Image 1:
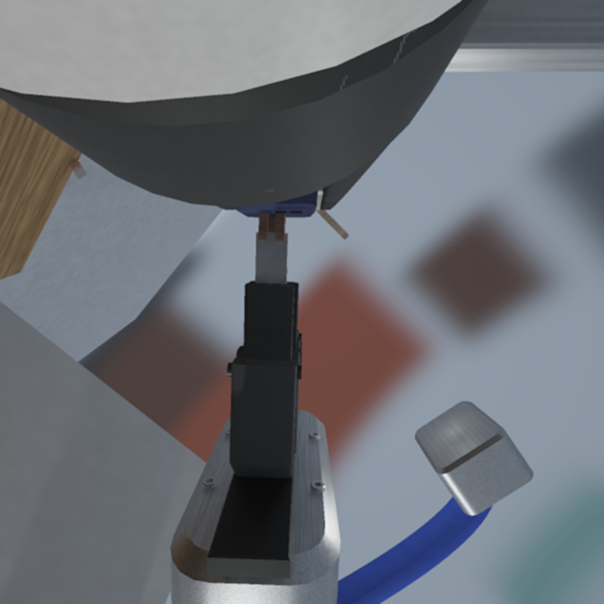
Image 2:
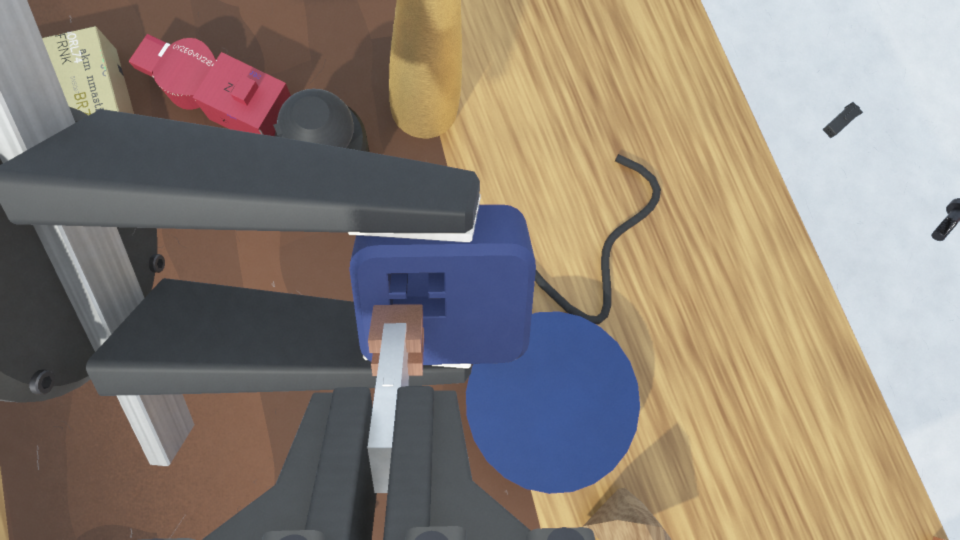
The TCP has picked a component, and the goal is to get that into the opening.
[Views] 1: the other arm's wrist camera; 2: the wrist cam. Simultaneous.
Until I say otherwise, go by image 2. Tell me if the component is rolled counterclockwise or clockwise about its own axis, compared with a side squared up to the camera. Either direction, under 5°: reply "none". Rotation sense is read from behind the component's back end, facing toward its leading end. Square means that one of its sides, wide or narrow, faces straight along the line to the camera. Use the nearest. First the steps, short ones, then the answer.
Across its leading end, its midline runs from (377, 322) to (422, 321)
Square to the camera, that would run from (376, 319) to (422, 323)
So it's rolled about 8° counterclockwise
=> Counterclockwise
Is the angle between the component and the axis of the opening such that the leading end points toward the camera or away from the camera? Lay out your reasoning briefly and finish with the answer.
If it were straight, the component would be seen about 40° from end-on
It's seen about 43° from end-on
Its back end leans 43 - 40 = 3° away from the camera, so its leading end points toward the camera
=> Toward
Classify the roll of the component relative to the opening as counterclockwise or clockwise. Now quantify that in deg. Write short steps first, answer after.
Across its leading end, its midline runs from (377, 322) to (422, 321)
Matched to the opening, that would run from (377, 322) to (422, 321)
So it's rolled about 0°
=> 0°
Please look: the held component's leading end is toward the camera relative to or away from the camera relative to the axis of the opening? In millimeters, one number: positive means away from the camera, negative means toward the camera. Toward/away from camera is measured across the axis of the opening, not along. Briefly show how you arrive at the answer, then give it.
Image 2: leading end at (399, 321), opening at (417, 296)
Image 1: leading end at (272, 214), opening at (287, 212)
Let g be the gap along the axis, d the offset away from image 2's camera, and s the offset to the right in image 2
s ≈ -2.9 mm
In image 2 it looks 5.0 mm out along the axis: 0.61 g + 0.79 d + 0.02 s = 5.0
In image 1 it looks 0.7 mm out along the axis: 0.99 g - 0.01 d + 0.1 s = 0.7
Solving: g = 1.1 mm, d = 5.6 mm
=> 5.6
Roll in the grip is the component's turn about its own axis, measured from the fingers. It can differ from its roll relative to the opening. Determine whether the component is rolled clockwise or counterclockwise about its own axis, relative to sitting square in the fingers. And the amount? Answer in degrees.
0°
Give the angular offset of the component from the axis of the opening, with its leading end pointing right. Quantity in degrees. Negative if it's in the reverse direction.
1
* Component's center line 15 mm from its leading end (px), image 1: (271, 256)
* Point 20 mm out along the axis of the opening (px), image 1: (288, 267)
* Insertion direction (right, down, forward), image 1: [0.00, -0.99, -0.15]
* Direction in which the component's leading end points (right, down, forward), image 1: [0.04, -0.99, -0.13]
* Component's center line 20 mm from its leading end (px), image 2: (391, 405)
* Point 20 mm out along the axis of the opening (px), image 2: (413, 373)
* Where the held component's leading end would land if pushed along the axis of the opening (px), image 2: (400, 318)
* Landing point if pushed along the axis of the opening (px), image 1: (272, 211)
